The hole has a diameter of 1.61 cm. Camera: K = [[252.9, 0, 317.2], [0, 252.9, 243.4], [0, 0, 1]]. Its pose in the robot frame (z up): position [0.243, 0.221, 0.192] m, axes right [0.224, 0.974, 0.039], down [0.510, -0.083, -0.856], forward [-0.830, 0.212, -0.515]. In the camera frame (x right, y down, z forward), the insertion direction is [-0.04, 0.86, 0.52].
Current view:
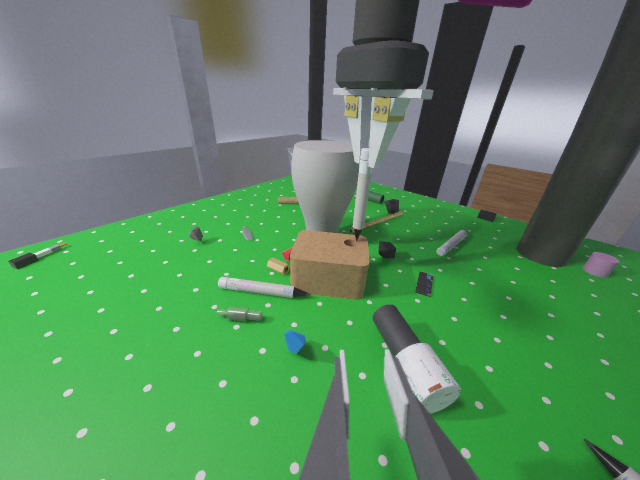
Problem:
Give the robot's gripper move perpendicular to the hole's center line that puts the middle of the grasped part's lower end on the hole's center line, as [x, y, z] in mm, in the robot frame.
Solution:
[2.9, -7.9, 0.0]
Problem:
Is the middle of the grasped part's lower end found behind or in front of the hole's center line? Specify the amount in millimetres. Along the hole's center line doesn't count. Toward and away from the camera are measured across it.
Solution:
Unclear from this view: probably between 2 mm in front and 8 mm behind. A closer look or another angle would help.
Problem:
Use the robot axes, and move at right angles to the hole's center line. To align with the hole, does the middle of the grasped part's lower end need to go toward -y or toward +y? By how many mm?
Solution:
-y, 8 mm
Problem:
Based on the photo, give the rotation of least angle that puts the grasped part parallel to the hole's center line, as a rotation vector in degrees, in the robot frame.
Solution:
[0, 0, 0]
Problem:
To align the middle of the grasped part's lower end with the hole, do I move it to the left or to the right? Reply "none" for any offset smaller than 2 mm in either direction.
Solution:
Left
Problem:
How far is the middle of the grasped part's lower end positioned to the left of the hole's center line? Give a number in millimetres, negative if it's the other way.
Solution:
-6
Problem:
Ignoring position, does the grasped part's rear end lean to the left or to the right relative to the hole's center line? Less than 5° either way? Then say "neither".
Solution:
neither
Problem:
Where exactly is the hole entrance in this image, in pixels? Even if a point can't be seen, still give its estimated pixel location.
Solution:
(350, 242)
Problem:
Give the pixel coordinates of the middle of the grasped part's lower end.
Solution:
(356, 240)
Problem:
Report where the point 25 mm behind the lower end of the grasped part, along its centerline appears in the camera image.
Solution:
(358, 221)
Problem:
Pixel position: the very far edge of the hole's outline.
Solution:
(351, 239)
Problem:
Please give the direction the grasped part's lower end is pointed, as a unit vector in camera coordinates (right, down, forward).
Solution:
[-0.03, 0.86, 0.51]
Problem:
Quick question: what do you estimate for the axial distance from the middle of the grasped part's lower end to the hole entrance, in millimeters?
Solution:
0 mm
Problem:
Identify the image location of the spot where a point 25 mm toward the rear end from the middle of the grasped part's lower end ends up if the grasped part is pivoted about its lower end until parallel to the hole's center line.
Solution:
(359, 221)
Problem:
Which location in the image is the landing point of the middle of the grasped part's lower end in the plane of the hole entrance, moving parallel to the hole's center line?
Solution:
(356, 240)
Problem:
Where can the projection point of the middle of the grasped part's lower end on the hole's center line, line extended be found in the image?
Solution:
(350, 242)
